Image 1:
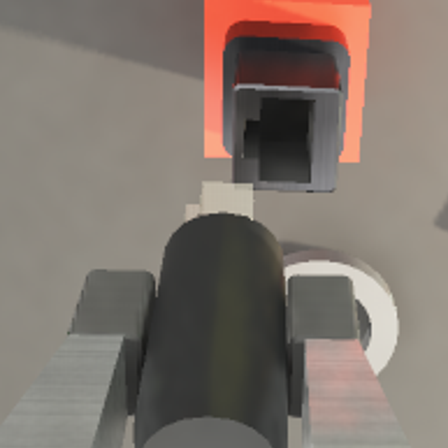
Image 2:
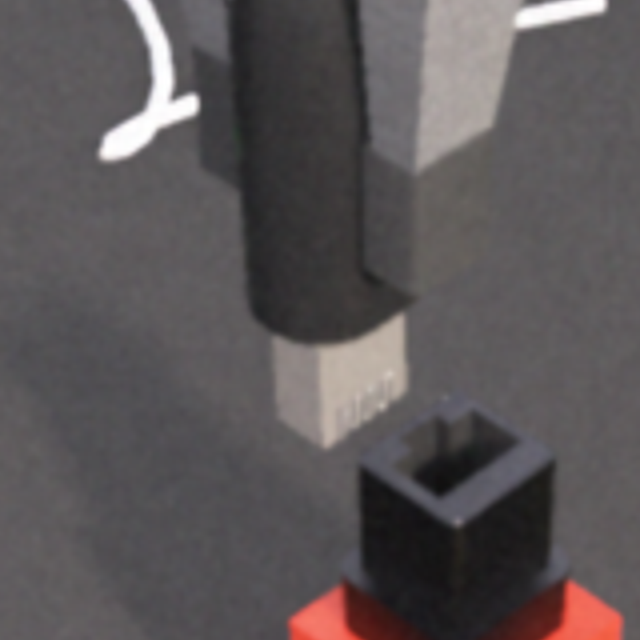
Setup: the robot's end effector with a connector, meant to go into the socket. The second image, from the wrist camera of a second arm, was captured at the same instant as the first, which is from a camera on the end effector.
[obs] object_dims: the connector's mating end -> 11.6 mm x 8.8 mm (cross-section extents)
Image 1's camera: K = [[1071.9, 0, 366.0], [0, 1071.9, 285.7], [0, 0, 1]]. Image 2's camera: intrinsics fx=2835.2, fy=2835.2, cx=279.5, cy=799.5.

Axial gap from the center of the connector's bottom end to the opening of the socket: 7.4 mm
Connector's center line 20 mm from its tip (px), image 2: (335, 250)
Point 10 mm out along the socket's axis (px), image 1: (287, 170)
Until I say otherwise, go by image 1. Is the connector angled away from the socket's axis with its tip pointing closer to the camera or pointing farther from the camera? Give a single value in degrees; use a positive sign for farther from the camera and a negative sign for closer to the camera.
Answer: -1
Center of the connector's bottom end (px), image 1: (228, 221)
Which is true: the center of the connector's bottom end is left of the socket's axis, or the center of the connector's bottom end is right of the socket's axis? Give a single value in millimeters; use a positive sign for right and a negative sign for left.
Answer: -7.5
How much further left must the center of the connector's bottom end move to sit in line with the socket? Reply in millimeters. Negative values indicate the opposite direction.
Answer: -7.5
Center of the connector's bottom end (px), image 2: (342, 407)
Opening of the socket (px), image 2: (456, 453)
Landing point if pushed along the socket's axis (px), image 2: (343, 461)
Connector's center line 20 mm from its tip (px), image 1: (222, 297)
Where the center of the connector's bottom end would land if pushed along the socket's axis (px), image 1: (230, 198)
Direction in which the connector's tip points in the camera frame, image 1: [-0.08, -0.51, 0.86]
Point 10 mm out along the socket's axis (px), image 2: (457, 379)
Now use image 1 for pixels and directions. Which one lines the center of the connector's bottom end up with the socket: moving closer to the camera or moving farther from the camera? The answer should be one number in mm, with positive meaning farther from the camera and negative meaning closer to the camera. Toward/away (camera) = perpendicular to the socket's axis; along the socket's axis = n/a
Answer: -9.0
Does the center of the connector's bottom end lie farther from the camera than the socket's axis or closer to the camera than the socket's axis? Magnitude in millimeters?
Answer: 9.0 mm farther
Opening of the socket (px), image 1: (286, 141)
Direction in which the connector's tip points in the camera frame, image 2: [0.05, 0.64, 0.77]
